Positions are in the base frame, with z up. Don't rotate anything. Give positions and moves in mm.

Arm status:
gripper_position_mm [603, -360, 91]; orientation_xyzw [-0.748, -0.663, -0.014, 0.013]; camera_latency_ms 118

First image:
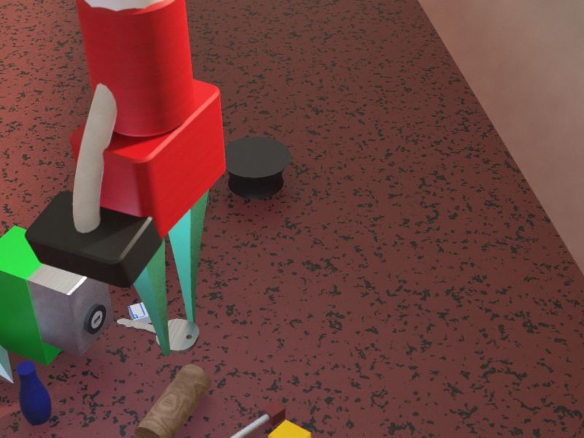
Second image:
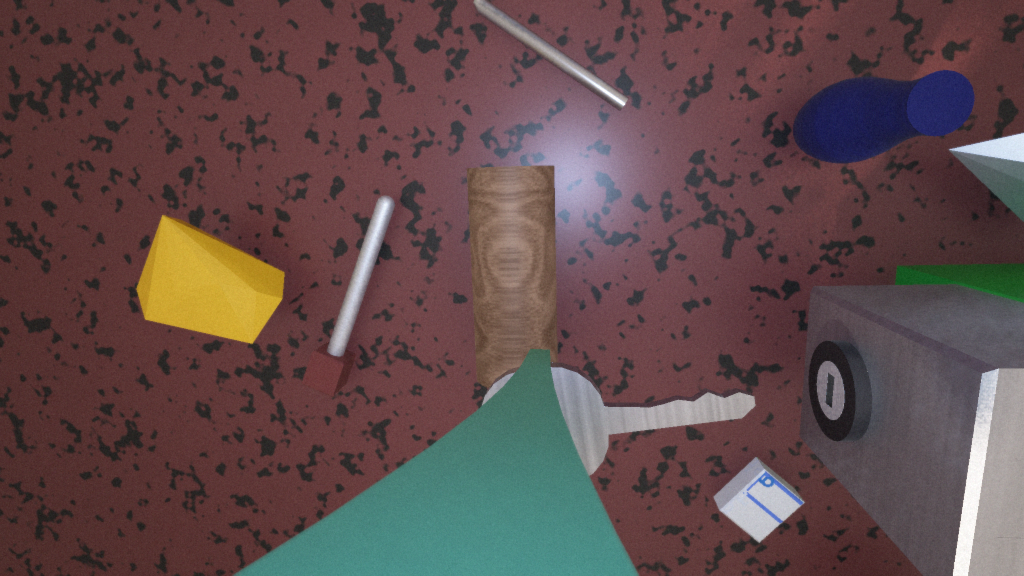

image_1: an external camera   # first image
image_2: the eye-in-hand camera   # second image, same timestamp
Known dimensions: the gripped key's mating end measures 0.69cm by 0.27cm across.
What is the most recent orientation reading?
[-0.748, -0.663, -0.014, 0.013]
